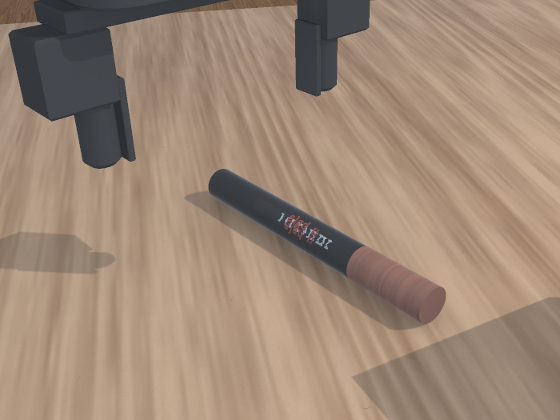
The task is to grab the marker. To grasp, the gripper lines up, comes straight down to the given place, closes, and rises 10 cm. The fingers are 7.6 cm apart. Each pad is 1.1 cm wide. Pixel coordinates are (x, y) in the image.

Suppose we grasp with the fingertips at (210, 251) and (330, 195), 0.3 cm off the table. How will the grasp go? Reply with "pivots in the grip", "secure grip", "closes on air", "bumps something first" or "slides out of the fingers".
secure grip
